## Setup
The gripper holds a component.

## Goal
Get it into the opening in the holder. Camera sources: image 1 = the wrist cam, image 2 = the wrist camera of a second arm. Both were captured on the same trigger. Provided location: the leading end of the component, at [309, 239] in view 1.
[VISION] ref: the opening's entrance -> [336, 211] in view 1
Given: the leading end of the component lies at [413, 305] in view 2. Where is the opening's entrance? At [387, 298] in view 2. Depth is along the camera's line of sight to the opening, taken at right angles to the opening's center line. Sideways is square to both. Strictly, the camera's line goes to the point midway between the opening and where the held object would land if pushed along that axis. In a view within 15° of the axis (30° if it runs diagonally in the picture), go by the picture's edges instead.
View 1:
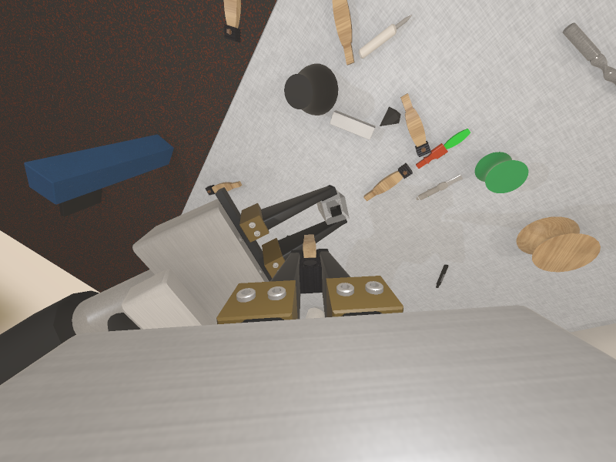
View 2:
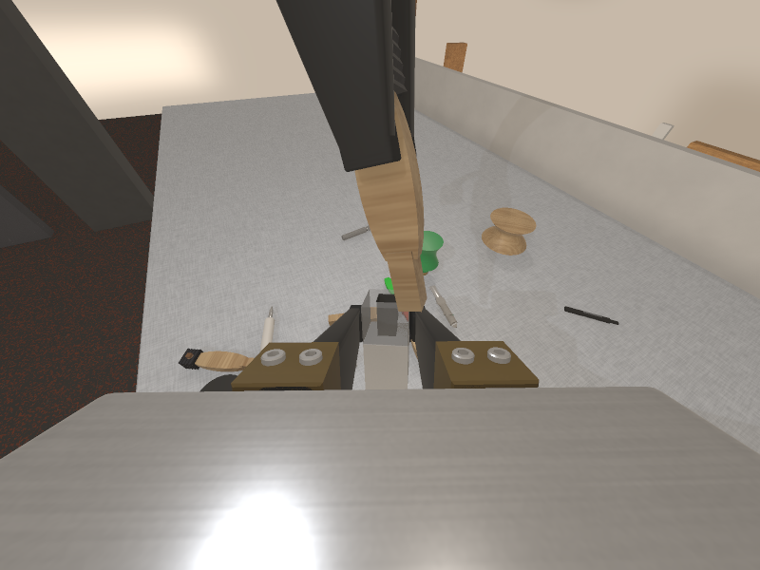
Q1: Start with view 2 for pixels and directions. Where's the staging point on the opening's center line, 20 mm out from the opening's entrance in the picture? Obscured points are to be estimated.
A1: [386, 258]
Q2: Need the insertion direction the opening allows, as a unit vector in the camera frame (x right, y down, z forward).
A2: [0.01, 0.94, 0.34]
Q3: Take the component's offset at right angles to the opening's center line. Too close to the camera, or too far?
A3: Too close.
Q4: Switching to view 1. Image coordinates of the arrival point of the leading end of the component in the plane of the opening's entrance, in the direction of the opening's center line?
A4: [307, 233]
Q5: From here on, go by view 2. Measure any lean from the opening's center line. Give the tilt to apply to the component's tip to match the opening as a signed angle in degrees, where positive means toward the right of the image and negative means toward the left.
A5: -11°
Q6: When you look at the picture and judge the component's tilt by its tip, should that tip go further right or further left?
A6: The tip should go further left.
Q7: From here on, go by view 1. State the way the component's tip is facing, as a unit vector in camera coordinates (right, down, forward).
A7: [-0.06, -0.21, 0.97]
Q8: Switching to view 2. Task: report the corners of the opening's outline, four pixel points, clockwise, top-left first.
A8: [379, 293], [397, 294], [395, 302], [376, 301]
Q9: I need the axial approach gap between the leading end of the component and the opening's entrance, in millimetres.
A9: 11.7 mm
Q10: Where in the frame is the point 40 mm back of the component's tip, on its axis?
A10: [390, 188]
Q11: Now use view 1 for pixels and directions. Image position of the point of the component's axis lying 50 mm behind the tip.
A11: [310, 261]
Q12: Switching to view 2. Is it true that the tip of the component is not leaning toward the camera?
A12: Yes
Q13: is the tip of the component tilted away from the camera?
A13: yes
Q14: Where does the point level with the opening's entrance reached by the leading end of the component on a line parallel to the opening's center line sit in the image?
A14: [412, 334]
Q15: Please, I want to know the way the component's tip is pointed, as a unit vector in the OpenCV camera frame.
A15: [0.19, 0.90, 0.39]
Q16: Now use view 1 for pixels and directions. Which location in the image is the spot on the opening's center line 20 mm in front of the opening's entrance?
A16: [342, 218]
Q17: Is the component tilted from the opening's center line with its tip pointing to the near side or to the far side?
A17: far side
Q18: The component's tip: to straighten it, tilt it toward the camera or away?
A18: Toward, by 11°.
